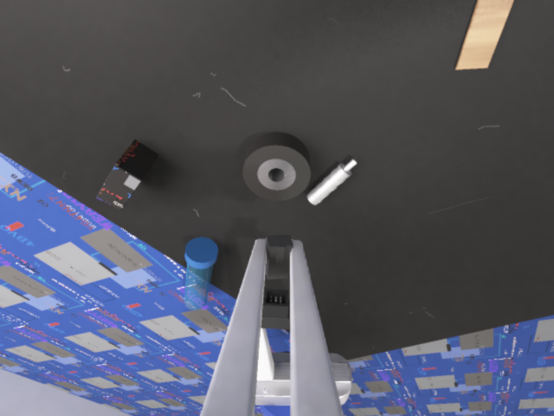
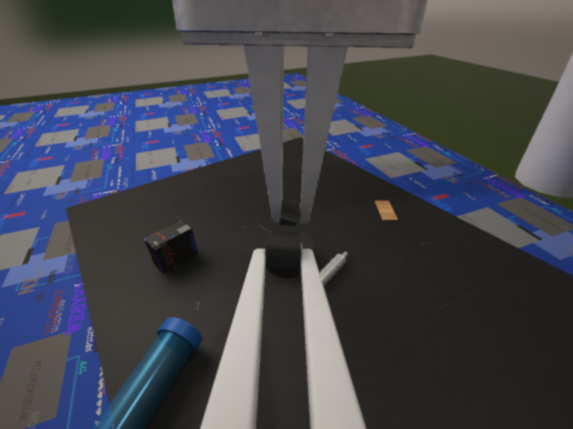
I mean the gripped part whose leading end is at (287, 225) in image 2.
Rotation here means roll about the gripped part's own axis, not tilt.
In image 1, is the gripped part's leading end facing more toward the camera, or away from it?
away
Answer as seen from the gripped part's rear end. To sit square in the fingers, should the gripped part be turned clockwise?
yes
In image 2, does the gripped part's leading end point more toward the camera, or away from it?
toward
